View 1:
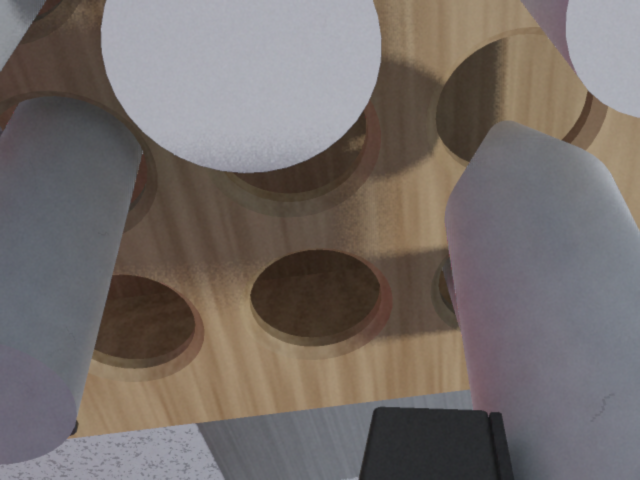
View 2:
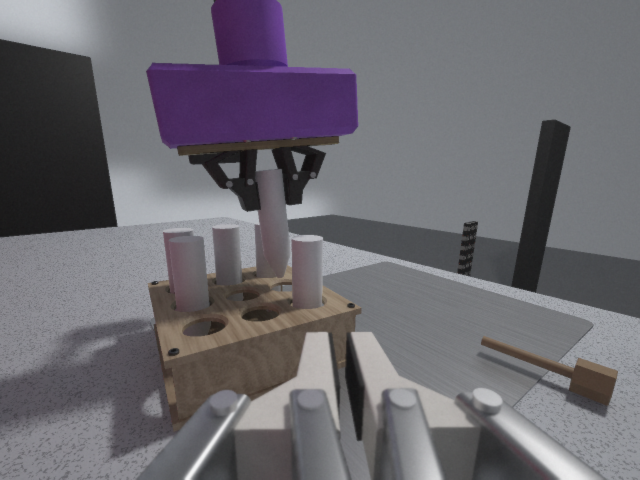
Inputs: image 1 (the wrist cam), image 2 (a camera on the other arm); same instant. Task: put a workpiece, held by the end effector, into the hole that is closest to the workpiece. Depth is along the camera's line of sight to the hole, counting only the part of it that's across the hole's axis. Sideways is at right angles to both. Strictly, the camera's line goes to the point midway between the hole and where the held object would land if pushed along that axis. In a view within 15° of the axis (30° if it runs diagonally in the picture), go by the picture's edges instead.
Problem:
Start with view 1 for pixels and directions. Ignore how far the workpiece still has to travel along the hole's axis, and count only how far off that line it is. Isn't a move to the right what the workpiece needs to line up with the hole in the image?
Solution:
Yes

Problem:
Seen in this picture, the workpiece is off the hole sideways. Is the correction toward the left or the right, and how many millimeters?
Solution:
Toward the right, 3 mm

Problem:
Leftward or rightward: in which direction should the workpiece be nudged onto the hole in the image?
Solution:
Rightward

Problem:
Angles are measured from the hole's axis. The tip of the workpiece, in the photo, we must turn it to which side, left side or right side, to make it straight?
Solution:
left

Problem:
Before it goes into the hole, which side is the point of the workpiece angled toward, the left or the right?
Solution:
It's angled toward the right.

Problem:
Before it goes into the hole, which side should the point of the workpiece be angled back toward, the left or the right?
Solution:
It should be angled back toward the left.

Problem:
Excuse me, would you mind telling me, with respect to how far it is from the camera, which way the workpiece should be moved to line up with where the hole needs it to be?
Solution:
Farther from the camera

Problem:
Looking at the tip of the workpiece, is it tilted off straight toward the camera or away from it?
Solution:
Away

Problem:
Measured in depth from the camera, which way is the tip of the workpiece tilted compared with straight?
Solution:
Away from the camera
